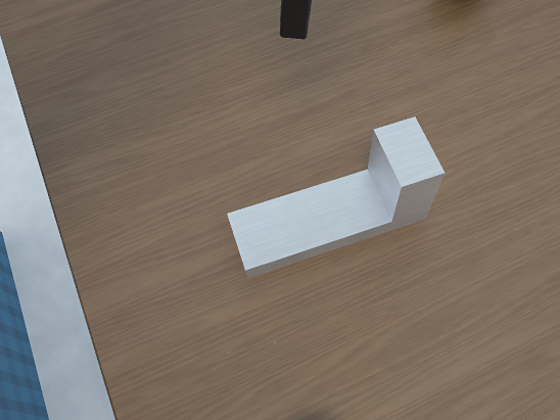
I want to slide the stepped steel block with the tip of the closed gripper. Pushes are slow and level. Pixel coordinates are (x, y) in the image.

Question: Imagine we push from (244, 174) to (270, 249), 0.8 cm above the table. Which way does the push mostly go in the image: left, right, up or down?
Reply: down

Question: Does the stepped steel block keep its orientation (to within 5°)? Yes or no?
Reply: No
